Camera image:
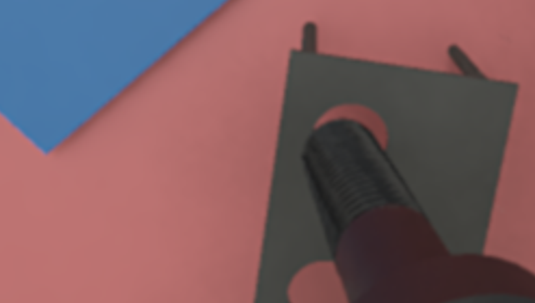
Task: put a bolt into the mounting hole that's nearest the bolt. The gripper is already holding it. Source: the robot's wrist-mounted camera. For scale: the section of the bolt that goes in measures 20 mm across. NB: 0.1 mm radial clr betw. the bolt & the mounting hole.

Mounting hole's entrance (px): (350, 140)
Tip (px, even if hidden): (340, 153)
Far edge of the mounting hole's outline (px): (354, 176)
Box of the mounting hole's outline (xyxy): [312, 104, 388, 176]
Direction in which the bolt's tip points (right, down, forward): [-0.27, -0.25, 0.93]
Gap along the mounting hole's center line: 1.1 cm
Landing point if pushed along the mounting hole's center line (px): (339, 140)
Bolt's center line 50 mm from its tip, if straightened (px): (348, 236)

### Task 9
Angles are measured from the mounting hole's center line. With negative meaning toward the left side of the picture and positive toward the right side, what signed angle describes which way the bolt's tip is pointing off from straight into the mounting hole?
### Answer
-7°

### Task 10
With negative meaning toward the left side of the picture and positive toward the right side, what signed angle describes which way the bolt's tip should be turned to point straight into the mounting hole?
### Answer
+7°

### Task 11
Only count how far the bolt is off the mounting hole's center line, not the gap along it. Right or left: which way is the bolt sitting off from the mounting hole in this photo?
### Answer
left

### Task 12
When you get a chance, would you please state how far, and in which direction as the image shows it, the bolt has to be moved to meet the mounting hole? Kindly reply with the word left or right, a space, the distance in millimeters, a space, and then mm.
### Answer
right 3 mm

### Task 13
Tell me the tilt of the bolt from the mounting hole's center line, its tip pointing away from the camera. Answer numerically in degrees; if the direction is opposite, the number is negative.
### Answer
-1
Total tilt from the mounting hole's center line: 7°
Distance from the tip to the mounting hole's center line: 0.3 cm
